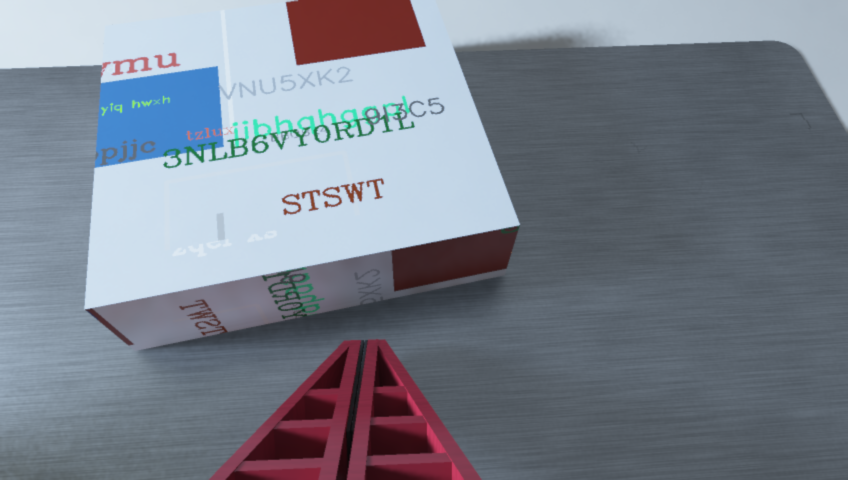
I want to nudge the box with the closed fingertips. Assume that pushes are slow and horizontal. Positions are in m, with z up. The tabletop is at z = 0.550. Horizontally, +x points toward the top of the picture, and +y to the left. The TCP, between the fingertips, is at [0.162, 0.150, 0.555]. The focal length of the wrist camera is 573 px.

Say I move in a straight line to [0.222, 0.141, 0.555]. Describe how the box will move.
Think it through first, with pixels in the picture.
The push goes from [365, 363] to [406, 170].
In the picture, it goes mostly up.
The center of mass is at [298, 146]. Projected to the push's height, it's at [303, 164].
The push's line passes right of the center of mass.
Pushing up, right of the center of mass, turns it counterclockwise.
Answer: It slides, and turns counterclockwise by about 30° (seen from above).
